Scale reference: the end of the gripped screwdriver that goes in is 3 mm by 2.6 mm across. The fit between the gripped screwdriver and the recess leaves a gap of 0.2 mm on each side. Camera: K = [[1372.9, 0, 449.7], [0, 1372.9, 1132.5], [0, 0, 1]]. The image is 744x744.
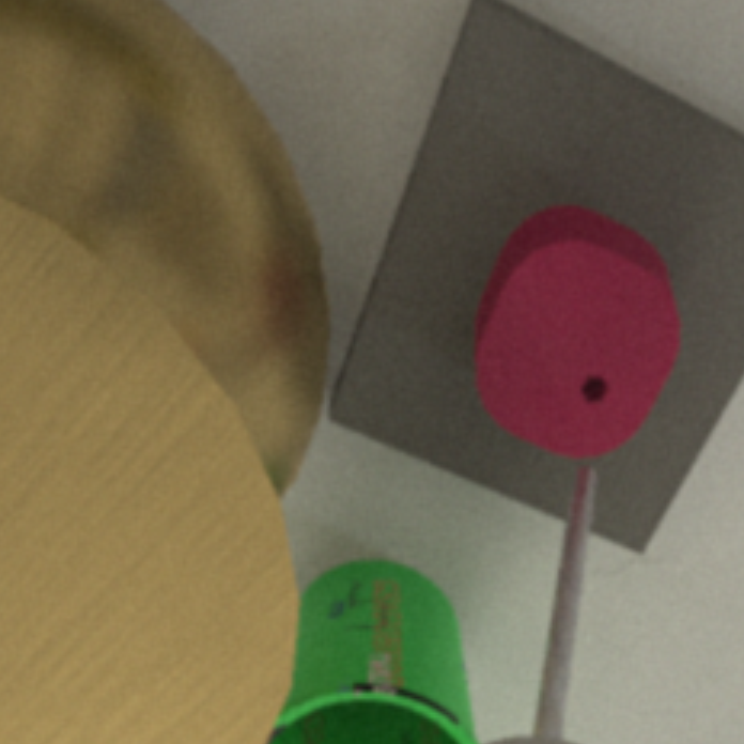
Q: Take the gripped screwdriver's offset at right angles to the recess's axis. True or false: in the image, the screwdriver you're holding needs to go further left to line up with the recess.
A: False
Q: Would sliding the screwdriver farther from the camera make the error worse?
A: Yes
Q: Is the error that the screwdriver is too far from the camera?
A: Yes
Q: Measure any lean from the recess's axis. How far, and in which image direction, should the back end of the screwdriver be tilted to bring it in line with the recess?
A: 7° to the right
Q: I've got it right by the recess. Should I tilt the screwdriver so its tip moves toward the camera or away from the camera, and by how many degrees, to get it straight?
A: Tip toward the camera, 4°
